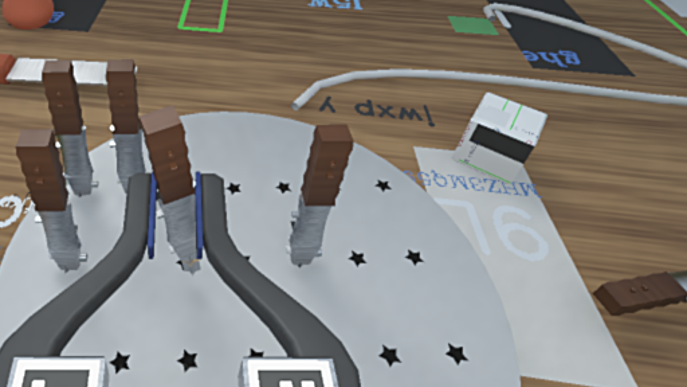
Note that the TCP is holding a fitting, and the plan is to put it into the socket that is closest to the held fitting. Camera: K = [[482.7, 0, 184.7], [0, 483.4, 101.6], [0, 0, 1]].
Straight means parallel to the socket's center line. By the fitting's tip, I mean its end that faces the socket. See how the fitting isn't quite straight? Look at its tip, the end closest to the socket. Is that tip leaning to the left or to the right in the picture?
Right
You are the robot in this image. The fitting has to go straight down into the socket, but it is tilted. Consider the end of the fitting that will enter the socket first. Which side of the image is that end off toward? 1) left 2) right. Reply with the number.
2
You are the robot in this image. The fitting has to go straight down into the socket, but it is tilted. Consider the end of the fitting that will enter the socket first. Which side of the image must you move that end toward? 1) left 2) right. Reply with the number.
1
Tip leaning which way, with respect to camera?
Away from the camera.
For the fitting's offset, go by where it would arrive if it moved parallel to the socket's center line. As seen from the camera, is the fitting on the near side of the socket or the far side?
near
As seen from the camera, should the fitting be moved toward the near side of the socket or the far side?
far
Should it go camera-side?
No.
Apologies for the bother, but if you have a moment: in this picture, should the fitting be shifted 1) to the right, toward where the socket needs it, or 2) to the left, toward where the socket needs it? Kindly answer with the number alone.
2
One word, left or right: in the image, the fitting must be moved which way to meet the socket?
left
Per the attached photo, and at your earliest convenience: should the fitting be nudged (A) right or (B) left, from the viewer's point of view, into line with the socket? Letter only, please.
B
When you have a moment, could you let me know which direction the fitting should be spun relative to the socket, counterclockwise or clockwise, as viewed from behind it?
Clockwise
